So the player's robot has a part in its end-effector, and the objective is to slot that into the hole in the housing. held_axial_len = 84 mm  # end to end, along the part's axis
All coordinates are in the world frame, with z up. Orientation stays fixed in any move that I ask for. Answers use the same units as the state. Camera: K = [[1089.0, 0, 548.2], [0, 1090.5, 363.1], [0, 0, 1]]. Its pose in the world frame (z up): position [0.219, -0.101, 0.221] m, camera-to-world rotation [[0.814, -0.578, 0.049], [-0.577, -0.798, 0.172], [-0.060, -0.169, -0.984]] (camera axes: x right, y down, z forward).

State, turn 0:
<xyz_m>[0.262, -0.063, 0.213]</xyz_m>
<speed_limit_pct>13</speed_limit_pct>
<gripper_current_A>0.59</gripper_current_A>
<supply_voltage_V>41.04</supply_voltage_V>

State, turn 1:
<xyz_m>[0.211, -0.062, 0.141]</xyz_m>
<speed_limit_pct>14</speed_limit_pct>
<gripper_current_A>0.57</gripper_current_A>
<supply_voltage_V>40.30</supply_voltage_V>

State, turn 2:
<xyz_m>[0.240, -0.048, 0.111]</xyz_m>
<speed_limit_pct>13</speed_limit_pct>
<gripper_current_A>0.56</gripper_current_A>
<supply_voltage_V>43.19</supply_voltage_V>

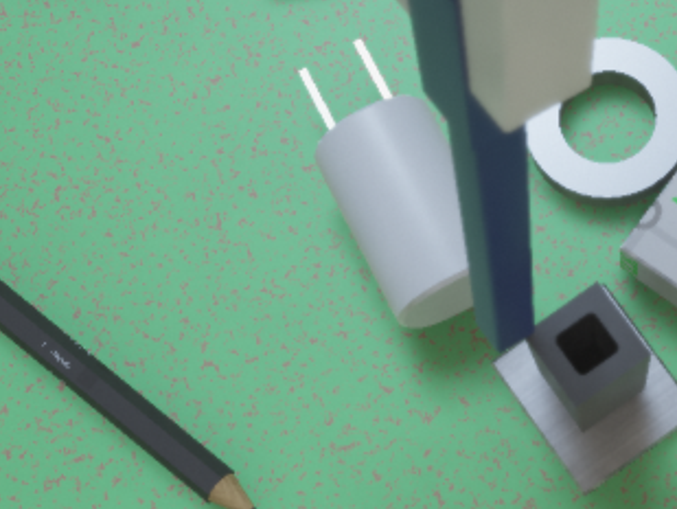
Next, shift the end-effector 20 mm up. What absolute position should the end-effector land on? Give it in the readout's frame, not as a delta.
[0.240, -0.048, 0.131]

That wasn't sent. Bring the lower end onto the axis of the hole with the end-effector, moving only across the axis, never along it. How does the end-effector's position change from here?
[0.009, -0.010, 0.000]
